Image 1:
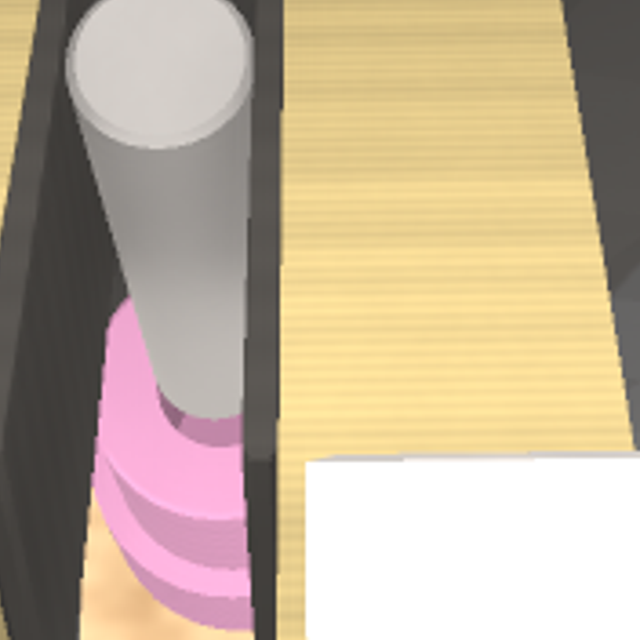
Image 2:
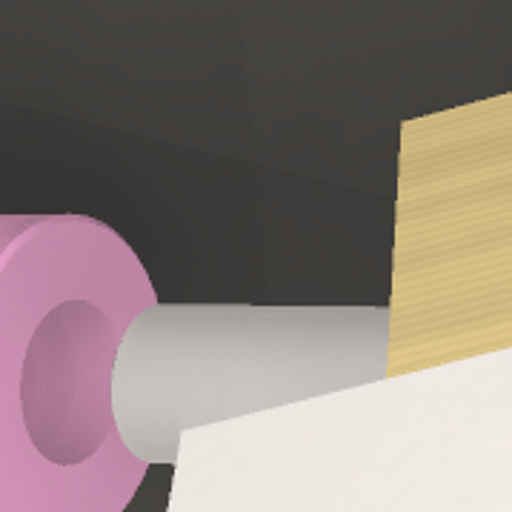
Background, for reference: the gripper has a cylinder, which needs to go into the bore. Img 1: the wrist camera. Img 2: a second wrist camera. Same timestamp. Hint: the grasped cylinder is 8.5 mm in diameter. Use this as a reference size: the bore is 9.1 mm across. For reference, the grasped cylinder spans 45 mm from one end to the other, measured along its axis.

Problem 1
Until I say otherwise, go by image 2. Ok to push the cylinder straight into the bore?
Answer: Yes. It's lined up and straight, so guide it straight in.
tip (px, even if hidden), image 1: x=216, y=358
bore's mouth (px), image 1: x=222, y=381
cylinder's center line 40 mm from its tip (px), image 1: x=169, y=108
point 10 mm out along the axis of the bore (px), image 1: x=214, y=338
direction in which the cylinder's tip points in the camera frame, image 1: [0.00, 0.46, 0.89]
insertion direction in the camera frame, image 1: [0.00, 0.46, 0.89]
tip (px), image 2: x=152, y=382
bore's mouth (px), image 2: x=72, y=381
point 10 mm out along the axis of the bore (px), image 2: x=218, y=386
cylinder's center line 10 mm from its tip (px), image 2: x=304, y=387
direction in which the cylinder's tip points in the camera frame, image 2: [-0.88, 0.10, 0.47]
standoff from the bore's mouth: 5.6 mm
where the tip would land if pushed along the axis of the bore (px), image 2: x=71, y=380
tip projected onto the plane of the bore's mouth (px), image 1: x=220, y=382
